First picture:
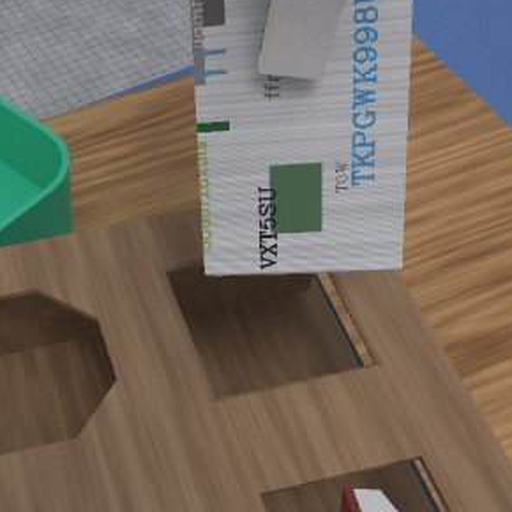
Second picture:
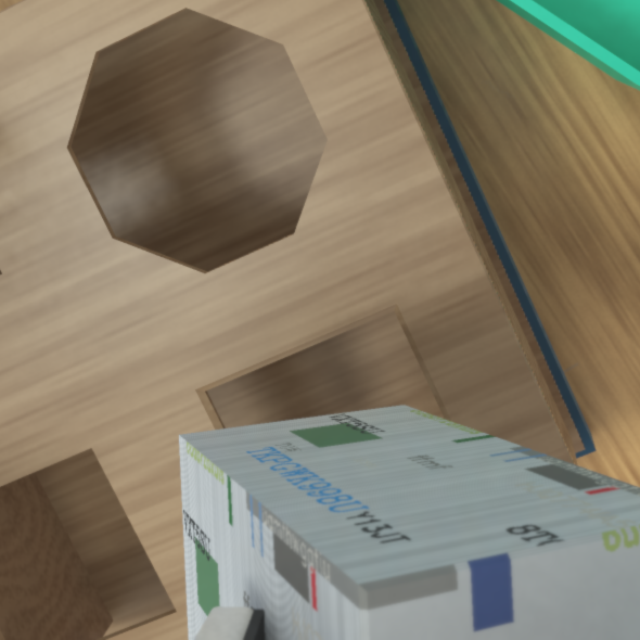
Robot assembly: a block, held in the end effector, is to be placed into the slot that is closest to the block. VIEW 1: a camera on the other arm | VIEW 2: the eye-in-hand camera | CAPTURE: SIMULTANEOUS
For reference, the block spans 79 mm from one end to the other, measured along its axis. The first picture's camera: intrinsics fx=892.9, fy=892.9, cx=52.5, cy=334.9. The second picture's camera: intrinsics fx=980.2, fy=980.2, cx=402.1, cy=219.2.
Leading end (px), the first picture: (299, 243)
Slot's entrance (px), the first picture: (266, 313)
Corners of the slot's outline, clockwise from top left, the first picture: (165, 269), (312, 238), (377, 361), (215, 397)
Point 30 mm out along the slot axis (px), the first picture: (285, 237)
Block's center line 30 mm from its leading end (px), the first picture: (298, 113)
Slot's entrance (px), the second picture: (342, 446)
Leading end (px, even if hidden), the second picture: (301, 536)
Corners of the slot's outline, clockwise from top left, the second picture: (203, 393), (393, 312), (481, 499), (293, 573)
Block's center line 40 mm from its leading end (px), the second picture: (397, 615)
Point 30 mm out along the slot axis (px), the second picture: (317, 515)
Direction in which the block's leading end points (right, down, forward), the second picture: [-0.42, 0.03, 0.91]
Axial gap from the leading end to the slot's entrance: 31.3 mm
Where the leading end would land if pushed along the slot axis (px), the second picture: (329, 461)
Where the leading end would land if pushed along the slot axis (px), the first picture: (278, 323)

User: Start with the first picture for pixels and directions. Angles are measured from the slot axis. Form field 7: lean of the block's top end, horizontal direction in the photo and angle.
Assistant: Left, 14°

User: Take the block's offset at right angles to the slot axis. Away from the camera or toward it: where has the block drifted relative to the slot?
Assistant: Toward it

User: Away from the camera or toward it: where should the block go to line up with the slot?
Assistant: Away from it

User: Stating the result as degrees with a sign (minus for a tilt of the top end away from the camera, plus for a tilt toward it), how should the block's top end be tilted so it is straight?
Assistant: +28°

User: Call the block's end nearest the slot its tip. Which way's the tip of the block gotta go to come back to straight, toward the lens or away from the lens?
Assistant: Away

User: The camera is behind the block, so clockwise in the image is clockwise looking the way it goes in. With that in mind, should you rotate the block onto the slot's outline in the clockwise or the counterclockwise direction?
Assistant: Rotate it in the counterclockwise direction.

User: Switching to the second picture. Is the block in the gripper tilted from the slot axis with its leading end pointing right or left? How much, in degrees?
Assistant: Left, 23 degrees
